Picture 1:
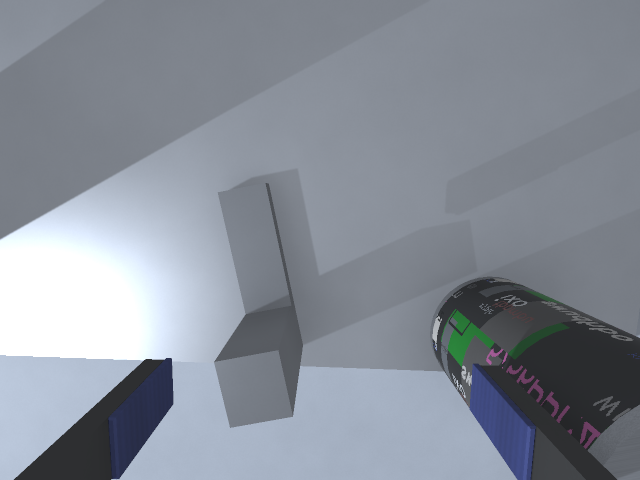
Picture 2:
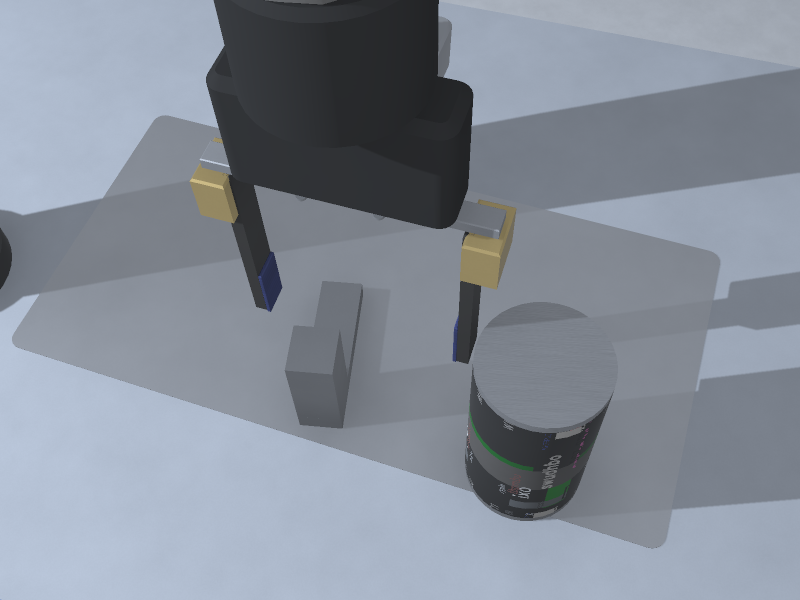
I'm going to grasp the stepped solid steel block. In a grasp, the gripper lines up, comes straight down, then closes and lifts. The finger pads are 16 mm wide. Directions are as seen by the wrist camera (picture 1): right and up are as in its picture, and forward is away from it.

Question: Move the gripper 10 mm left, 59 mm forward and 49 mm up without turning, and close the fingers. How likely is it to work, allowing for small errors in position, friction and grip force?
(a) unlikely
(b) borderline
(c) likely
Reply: a

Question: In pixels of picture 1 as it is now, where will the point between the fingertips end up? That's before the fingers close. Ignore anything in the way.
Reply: (301, 237)

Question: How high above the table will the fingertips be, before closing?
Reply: 22 mm
